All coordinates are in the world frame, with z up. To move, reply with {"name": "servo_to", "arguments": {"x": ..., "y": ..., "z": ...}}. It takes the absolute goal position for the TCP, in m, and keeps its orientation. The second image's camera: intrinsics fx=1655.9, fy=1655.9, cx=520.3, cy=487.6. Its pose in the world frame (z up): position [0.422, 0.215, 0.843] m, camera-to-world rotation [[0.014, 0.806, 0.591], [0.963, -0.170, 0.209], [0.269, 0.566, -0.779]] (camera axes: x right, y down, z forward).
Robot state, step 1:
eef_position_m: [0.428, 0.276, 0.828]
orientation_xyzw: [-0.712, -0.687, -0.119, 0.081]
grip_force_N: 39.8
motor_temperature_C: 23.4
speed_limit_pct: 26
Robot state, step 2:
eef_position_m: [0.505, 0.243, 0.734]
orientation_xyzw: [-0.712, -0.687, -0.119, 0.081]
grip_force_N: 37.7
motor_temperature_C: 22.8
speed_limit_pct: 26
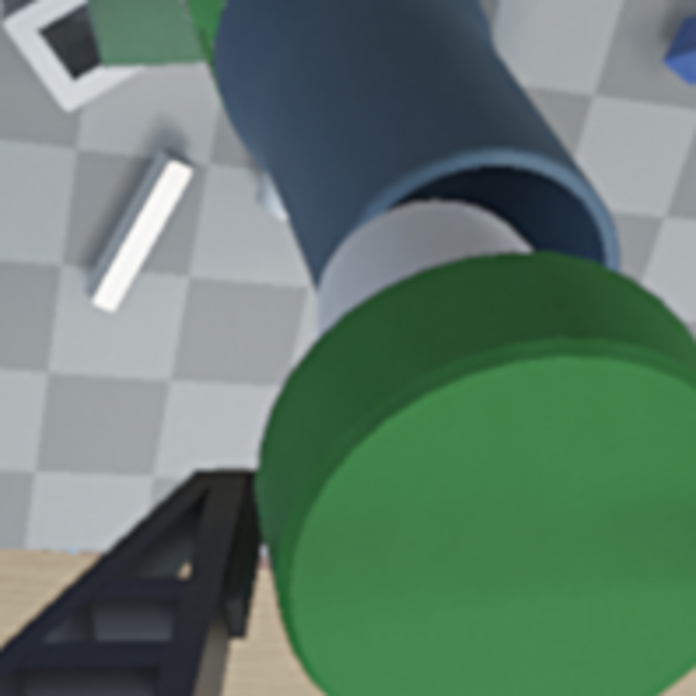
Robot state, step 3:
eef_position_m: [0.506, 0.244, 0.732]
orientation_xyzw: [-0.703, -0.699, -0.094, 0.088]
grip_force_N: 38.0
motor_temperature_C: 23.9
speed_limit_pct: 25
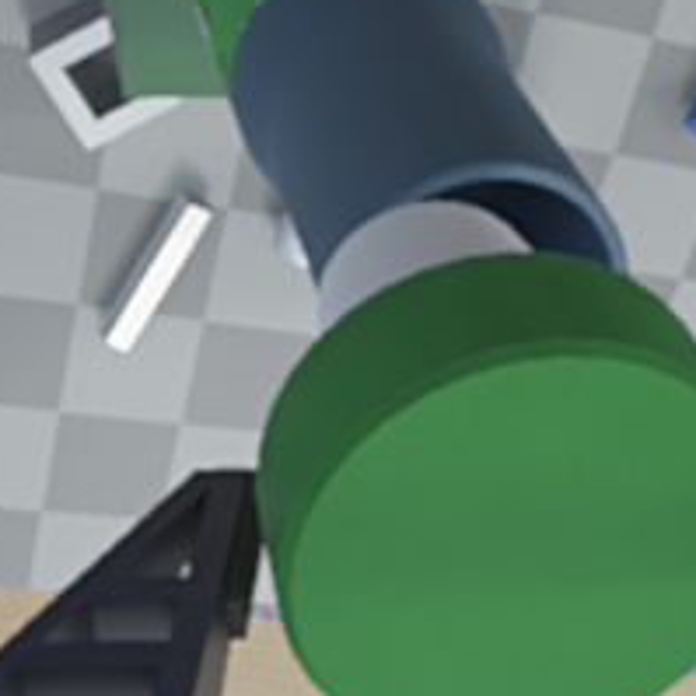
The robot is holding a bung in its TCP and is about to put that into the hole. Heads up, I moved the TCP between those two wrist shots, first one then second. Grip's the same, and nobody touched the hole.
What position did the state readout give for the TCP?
[0.506, 0.244, 0.732]

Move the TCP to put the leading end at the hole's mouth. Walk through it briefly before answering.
Now at [0.506, 0.244, 0.732]
Move by [0.006, 0.008, -0.009]
x: 0.506 + 0.006 = 0.512
y: 0.244 + 0.008 = 0.252
z: 0.732 - 0.009 = 0.723
=> {"name": "servo_to", "arguments": {"x": 0.512, "y": 0.252, "z": 0.723}}
